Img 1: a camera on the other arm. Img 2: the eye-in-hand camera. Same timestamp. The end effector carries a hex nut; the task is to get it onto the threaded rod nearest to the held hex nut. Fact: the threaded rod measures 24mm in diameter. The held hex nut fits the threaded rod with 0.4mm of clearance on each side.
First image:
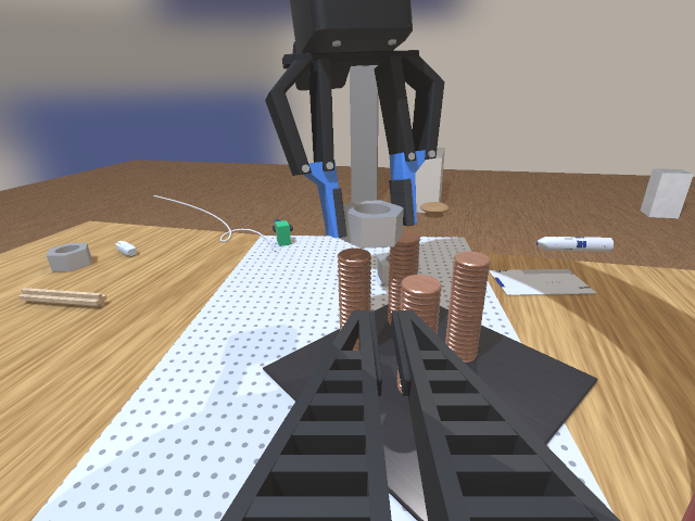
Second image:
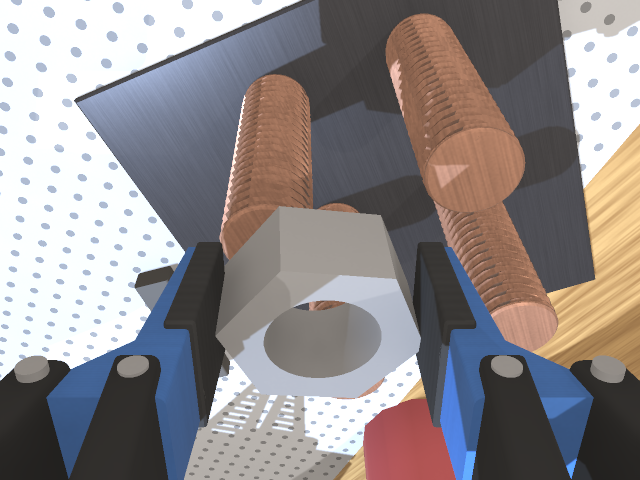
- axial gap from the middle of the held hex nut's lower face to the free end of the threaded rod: 10.9 mm
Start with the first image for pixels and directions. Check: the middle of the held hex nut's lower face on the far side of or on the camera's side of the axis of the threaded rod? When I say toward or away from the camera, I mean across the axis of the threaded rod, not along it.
far side
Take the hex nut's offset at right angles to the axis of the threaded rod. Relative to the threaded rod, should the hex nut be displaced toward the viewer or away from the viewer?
Toward the viewer
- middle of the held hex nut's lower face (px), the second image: (316, 274)
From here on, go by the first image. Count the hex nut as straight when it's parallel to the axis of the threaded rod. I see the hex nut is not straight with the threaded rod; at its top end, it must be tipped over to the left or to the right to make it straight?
It must be tipped to the left.
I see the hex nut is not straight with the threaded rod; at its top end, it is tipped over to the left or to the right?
It is tipped to the right.
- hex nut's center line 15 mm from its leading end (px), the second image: (321, 322)
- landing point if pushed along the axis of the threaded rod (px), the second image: (315, 245)
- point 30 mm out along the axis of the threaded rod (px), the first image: (353, 212)
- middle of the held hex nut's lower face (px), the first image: (370, 237)
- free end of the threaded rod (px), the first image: (354, 254)
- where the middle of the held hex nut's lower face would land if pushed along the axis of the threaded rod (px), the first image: (370, 251)
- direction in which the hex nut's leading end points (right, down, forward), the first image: [-0.02, 0.91, 0.41]
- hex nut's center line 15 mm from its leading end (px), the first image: (371, 216)
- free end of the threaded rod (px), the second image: (267, 244)
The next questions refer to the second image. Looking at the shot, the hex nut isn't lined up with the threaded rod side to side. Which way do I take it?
Left
